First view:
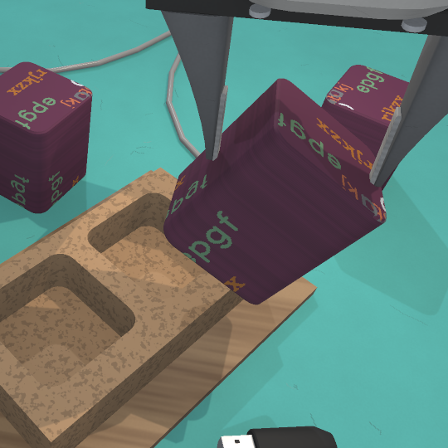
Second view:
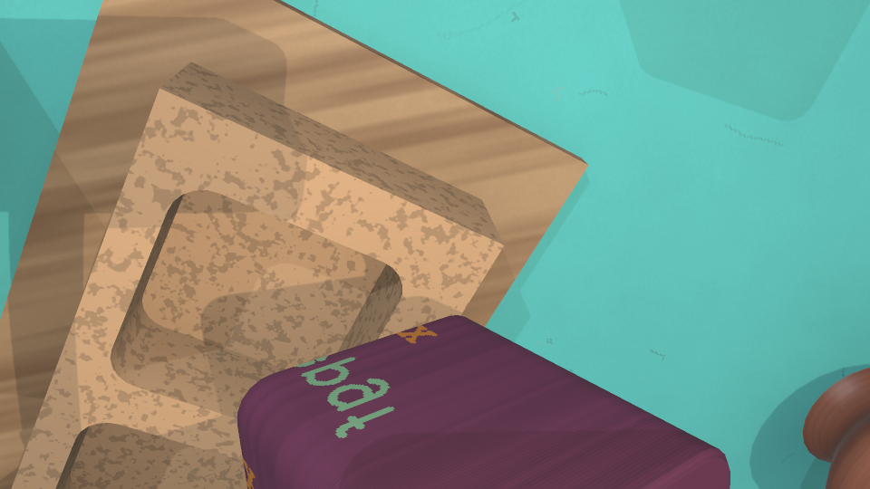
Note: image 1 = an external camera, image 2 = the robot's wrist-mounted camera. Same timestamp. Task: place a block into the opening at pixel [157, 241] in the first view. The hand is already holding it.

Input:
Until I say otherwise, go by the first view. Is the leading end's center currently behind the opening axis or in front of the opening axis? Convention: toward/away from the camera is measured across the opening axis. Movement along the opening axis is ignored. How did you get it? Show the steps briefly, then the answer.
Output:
The first view: leading end at [217, 236], opening at [157, 241]
The second view: leading end at [375, 457], opening at [256, 325]
Let g be the gap along the axis, d the offset away from the first view's camera, and s the offset to the right in the first view
s ≈ 21.8 mm
In the first view it looks 6.8 mm out along the axis: 0.68 g + 0.73 d - 0.05 s = 6.8
In the second view it looks 18.6 mm out along the axis: 0.55 g - 0.8 d - 0.26 s = 18.6
Solving: g = 25.4 mm, d = -12.9 mm
Answer: In front
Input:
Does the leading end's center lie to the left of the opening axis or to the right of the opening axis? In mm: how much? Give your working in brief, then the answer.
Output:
Leading end at [217, 236], opening at [157, 241]
Gap along the axis ≈ 25.5 mm
Pushed straight in, it lands at [202, 278]
Its miss has a component of 53.4 px to the right
Scale that way ≈ 2.44 px/mm
Offset = 53.4 / 2.44 = 21.9 mm
Answer: Right, 21.9 mm
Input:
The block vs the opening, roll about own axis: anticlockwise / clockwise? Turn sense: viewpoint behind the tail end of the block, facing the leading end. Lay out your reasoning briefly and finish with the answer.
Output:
Across its leading end, its midline runs from [171, 201] to [261, 269]
Matched to the opening, that would run from [181, 190] to [254, 283]
So it's rolled about 28° anticlockwise
Answer: Anticlockwise
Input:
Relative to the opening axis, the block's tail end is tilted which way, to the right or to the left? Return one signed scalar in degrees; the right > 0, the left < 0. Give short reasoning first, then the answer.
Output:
Leading end at [217, 236]
50 mm back along its center line: [325, 148]
If it were straight, that would be at [254, 127]
The difference has a component of 77.8 px to the right
At about 3.34 px/mm, that's 77.8 / 3.34 = 23.3 mm
Its tail end leans asin(23.3 / 50) = 28° that way, so its leading end points to the left
Answer: 28
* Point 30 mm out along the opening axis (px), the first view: [169, 190]
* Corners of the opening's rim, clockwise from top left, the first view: [80, 236], [154, 188], [234, 246], [161, 305]
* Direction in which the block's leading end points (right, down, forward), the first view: [-0.53, 0.55, 0.65]
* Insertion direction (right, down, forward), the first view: [-0.05, 0.66, 0.75]
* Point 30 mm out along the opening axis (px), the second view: [233, 429]
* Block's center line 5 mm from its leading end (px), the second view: [389, 471]
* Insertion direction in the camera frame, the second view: [-0.12, -0.43, 0.89]
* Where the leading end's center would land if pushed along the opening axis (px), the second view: [370, 370]
